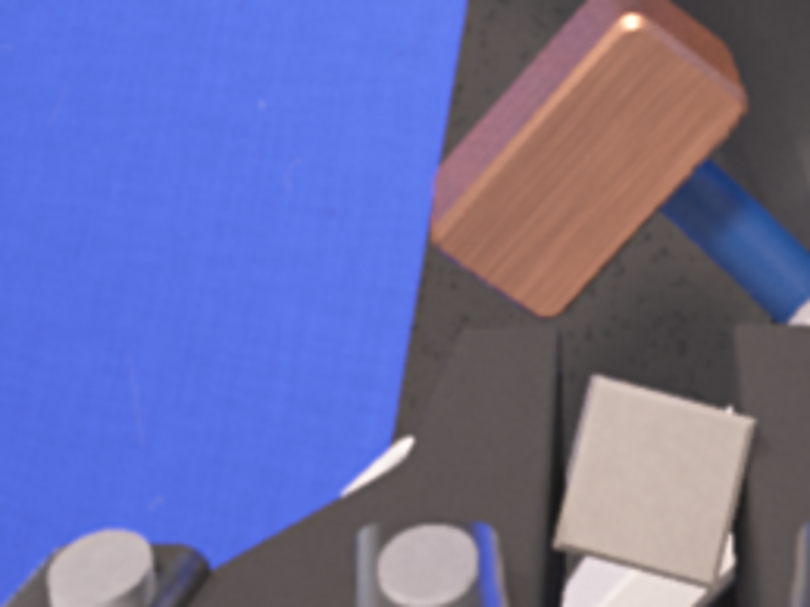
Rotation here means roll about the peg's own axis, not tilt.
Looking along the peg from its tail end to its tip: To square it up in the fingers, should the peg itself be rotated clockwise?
no
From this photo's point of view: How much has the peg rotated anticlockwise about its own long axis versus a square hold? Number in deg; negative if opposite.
-15
